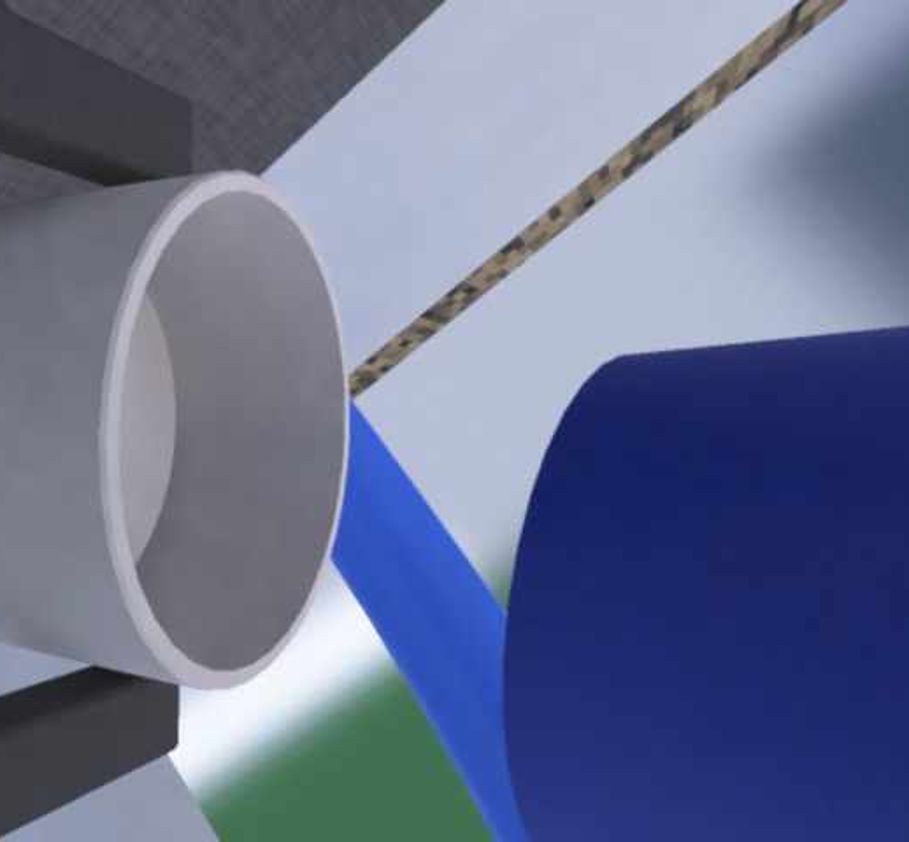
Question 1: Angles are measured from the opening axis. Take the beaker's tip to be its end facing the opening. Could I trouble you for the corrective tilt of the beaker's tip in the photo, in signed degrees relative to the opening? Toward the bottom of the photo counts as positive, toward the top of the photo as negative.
+2°
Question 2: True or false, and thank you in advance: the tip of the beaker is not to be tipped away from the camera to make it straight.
True
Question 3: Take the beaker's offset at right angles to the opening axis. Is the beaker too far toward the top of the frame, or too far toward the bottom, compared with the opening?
Too far toward the bottom
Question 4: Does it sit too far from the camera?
No.
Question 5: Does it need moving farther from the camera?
Yes.
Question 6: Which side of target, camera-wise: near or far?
Near.
